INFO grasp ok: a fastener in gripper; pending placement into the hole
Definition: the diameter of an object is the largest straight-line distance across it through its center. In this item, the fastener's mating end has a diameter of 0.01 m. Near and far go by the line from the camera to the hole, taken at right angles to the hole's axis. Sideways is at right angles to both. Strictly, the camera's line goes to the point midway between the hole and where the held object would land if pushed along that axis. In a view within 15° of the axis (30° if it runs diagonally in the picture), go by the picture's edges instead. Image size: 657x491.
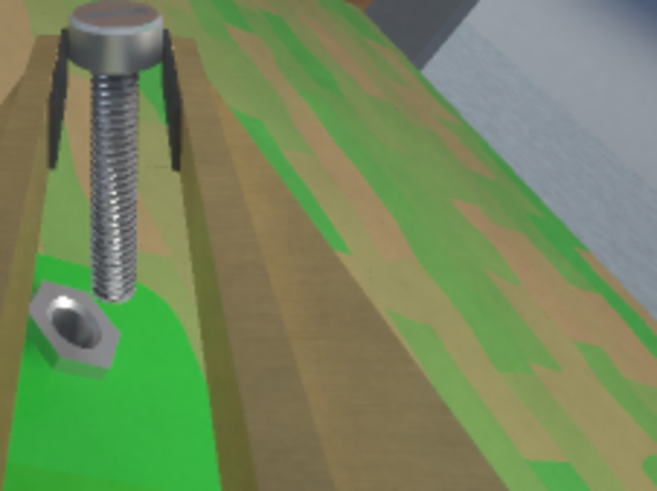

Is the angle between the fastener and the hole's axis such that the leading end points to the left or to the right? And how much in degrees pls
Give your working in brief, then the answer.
Leading end at (113, 289)
50 mm back along its center line: (114, 72)
If it were straight, that would be at (235, 103)
The difference has a component of 115.9 px to the left
At about 5.06 px/mm, that's 115.9 / 5.06 = 22.9 mm
Its tail end leans asin(22.9 / 50) = 27° that way, so its leading end points to the right
Answer: right, 27 degrees
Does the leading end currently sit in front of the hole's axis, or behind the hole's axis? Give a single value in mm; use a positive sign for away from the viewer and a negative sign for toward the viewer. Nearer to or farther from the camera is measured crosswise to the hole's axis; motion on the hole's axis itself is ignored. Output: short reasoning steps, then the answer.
Leading end at (113, 289), hole at (75, 322)
Gap along the axis ≈ 10.4 mm
Pushed straight in, it lands at (89, 325)
Its miss has a component of 7.2 px away from the viewer
Scale that way ≈ 2.83 px/mm
Offset = 7.2 / 2.83 = 2.5 mm
Answer: 2.5
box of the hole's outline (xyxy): [53, 302, 96, 343]
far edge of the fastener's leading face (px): (119, 276)
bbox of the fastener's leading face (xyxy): [91, 275, 135, 304]
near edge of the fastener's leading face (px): (106, 303)
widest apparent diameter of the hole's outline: 51 px
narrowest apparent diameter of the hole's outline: 30 px
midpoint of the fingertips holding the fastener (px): (115, 55)
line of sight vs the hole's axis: 55 degrees
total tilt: 29 degrees
